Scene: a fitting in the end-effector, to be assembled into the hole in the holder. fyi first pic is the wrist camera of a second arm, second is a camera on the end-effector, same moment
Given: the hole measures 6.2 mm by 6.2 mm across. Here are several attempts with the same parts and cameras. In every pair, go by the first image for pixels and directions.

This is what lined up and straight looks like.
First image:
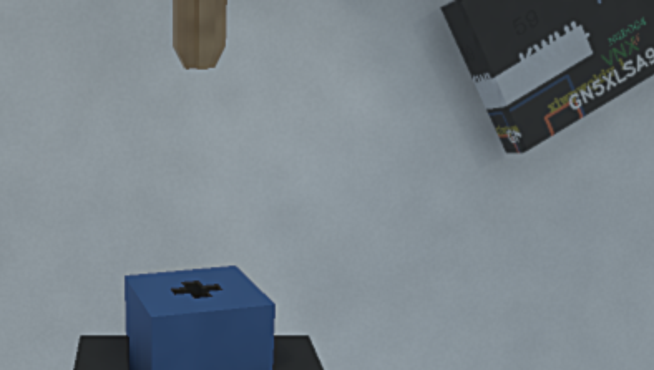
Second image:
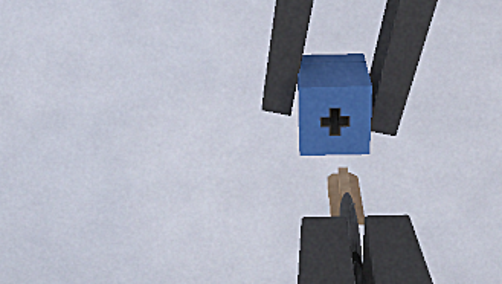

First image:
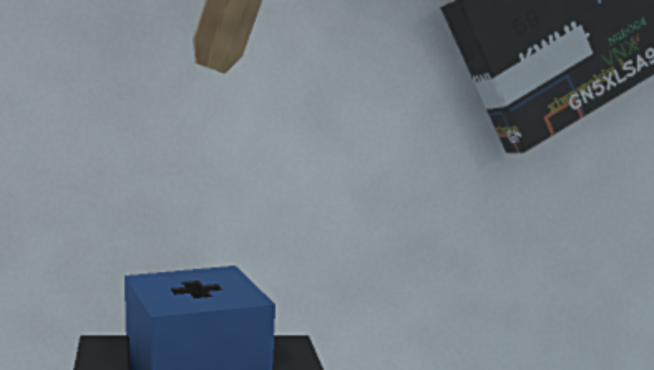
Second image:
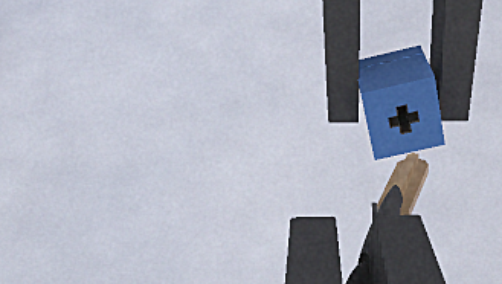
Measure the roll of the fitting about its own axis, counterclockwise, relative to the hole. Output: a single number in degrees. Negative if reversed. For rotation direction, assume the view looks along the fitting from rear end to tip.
-9

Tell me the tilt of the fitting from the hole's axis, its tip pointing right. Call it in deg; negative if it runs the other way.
-19
